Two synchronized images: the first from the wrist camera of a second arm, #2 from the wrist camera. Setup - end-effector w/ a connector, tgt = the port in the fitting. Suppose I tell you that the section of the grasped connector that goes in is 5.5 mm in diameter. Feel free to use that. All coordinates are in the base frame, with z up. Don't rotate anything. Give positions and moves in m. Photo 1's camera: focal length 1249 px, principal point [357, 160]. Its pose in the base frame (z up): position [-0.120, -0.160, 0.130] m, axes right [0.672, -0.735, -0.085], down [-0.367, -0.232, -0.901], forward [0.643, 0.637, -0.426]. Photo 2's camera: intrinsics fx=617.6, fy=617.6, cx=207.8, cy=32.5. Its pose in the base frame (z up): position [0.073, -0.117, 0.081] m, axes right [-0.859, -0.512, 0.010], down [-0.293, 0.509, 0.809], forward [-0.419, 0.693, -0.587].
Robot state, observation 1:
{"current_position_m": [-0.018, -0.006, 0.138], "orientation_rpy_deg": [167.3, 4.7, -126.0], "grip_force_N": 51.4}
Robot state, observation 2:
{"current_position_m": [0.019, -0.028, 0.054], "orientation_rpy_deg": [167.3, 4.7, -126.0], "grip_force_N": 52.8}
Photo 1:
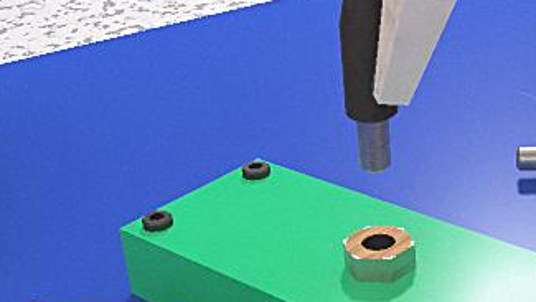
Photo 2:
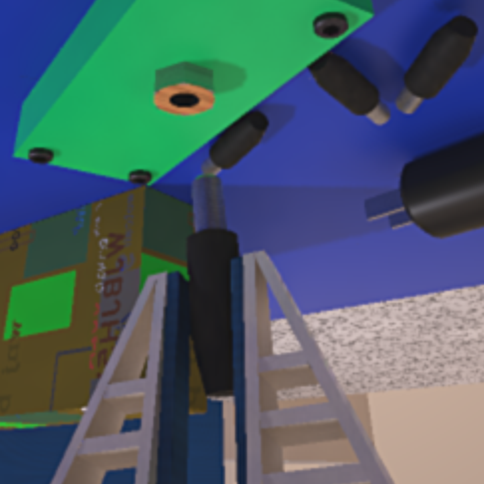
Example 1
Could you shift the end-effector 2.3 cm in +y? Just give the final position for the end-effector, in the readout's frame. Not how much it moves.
[0.019, -0.005, 0.054]

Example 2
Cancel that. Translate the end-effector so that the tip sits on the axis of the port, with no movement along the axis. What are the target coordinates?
[0.022, -0.024, 0.054]
